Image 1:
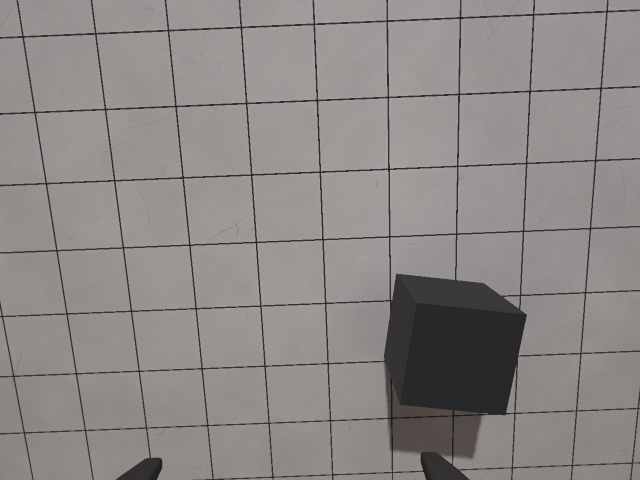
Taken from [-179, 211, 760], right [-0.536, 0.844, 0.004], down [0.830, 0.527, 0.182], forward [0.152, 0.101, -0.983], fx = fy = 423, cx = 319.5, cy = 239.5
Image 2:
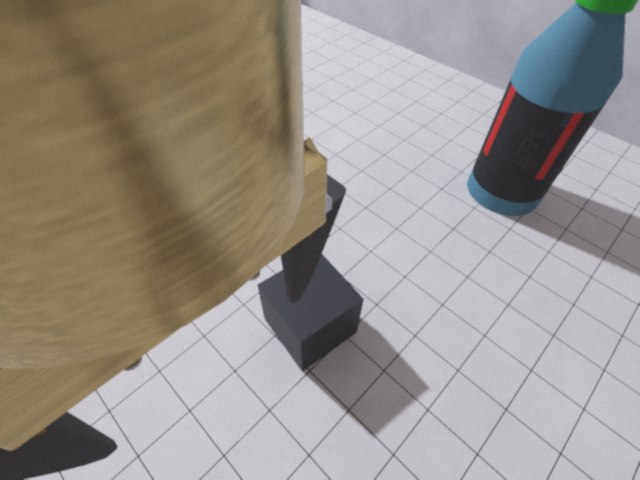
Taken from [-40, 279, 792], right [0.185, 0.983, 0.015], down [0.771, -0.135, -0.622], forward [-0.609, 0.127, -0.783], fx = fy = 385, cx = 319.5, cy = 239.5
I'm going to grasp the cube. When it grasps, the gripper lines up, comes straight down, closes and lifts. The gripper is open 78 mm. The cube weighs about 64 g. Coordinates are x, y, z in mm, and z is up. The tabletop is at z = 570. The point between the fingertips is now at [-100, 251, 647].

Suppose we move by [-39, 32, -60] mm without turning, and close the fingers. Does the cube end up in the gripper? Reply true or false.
true

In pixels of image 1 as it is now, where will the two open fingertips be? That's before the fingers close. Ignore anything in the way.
[320, 334] and [499, 330]
